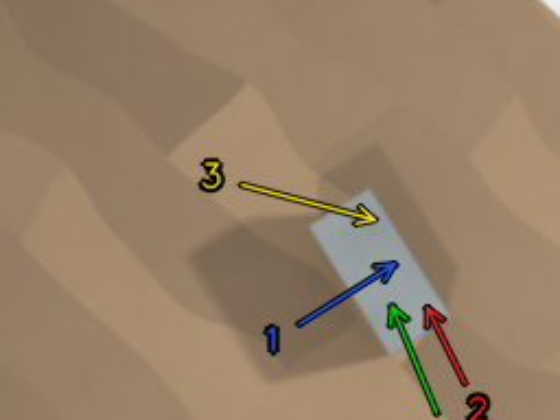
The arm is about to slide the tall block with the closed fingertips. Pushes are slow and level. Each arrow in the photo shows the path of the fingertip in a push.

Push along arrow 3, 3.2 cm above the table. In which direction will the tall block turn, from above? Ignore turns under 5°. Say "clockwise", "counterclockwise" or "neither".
clockwise

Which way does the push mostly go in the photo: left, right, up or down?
right

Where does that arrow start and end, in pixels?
From [241, 184] to [374, 219]
